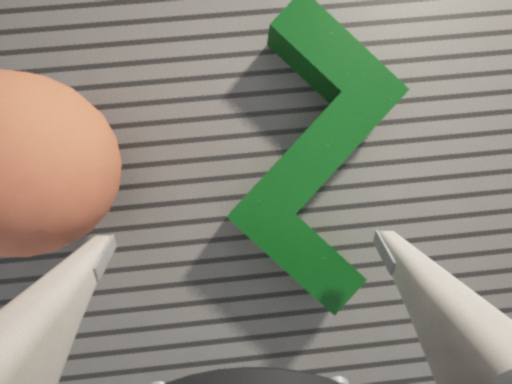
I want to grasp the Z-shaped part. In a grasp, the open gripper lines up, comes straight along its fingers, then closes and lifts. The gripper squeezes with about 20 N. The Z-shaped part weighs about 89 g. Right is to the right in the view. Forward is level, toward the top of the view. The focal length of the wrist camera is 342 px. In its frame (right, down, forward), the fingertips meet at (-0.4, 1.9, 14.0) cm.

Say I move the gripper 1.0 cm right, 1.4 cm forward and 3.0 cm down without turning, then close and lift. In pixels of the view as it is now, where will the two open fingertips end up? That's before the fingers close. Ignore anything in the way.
(159, 203) and (371, 200)

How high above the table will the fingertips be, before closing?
1.0 cm

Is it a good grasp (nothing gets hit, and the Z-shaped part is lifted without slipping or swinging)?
Yes
